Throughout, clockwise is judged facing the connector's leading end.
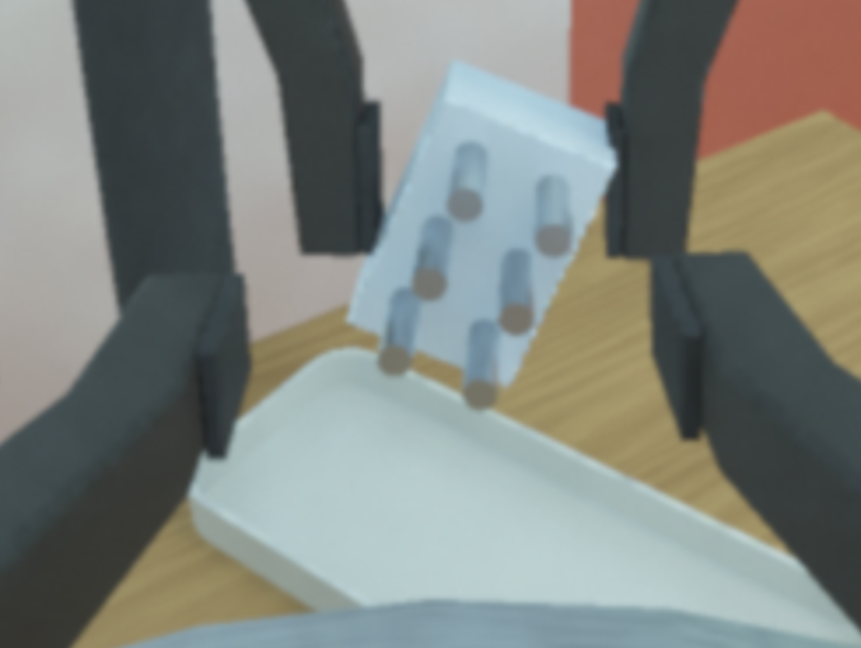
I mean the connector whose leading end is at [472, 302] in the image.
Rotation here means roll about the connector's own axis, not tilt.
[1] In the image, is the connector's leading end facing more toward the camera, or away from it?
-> toward
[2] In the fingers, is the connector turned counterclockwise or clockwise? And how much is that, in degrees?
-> clockwise, 23°
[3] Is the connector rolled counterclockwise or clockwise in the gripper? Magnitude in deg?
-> clockwise, 23°
